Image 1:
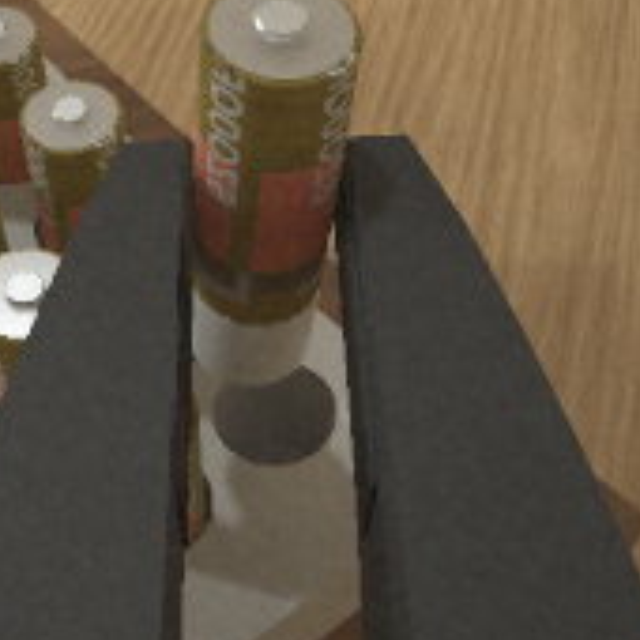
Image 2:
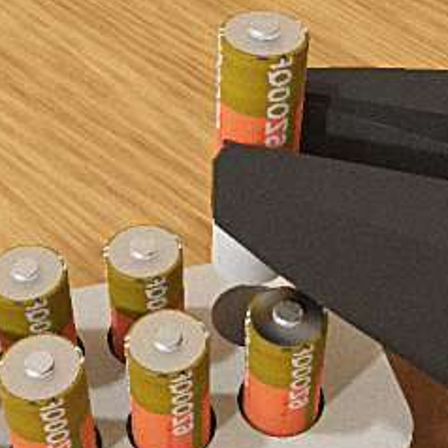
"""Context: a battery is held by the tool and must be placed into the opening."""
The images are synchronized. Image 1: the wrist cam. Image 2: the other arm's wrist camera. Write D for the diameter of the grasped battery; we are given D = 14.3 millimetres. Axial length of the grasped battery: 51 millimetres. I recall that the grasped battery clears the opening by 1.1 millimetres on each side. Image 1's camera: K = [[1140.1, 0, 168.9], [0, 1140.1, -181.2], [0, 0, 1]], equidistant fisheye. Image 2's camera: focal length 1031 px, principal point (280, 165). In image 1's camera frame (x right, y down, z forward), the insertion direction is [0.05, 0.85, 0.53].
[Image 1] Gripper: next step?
Tilt the battery's upper end 3° left, pivoting on its bottom. Move the battery 3.4 mm right and 0.8 mm farther from the camera. Then push it straight in.
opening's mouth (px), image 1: (274, 411)
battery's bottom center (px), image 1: (249, 336)
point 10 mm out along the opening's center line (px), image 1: (276, 375)
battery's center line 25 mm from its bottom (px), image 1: (263, 207)
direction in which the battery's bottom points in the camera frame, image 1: [-0.01, 0.85, 0.53]
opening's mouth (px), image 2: (251, 314)
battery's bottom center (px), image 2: (249, 259)
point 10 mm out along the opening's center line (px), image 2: (253, 282)
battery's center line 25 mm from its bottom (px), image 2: (256, 155)
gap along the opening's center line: 20.6 mm
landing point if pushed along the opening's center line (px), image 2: (247, 327)
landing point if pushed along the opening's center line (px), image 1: (248, 416)
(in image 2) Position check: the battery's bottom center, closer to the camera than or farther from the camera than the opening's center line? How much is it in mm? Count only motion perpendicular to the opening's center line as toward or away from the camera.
3.4 mm closer
